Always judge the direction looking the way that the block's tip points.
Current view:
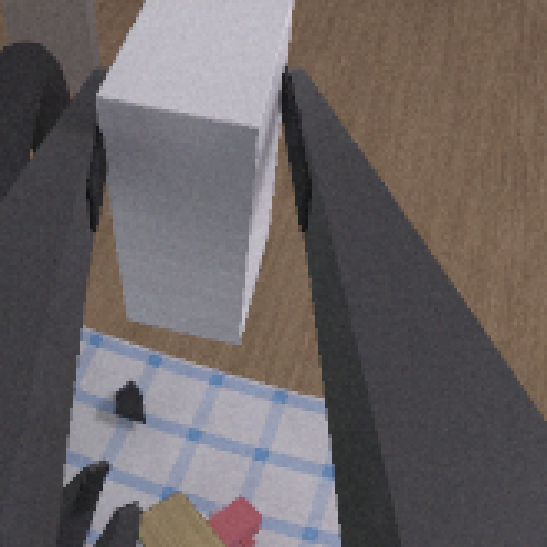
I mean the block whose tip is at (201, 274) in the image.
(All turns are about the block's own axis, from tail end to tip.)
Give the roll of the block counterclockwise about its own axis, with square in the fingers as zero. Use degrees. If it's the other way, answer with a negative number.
-15
